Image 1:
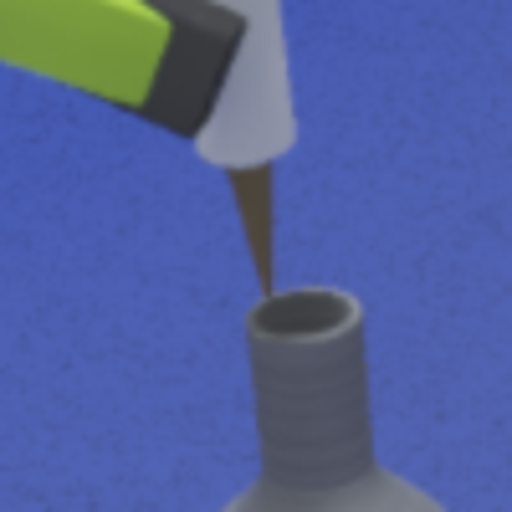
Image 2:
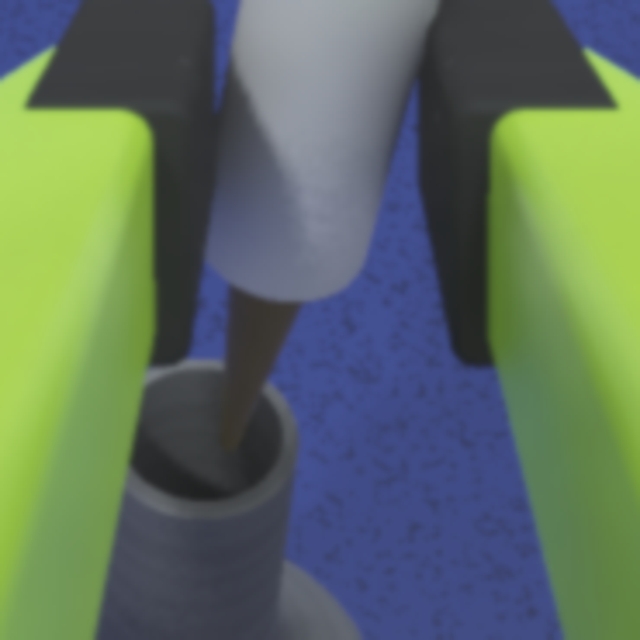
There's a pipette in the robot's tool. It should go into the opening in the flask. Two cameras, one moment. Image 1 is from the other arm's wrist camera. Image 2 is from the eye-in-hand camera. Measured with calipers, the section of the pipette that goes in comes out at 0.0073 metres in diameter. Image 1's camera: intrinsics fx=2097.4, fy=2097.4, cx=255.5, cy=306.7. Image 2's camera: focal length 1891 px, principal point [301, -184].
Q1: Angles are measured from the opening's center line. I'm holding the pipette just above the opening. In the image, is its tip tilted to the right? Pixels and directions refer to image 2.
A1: No
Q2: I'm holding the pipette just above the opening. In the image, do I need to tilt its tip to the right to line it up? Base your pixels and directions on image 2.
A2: Yes
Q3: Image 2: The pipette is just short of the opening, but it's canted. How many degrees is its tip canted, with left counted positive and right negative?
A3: +6°
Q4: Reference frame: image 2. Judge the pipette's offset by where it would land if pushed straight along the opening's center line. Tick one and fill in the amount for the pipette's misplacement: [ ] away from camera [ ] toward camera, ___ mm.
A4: Toward camera, 4.1 mm
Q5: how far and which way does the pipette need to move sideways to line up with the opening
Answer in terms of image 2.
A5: 2.3 mm left
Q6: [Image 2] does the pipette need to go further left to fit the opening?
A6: yes
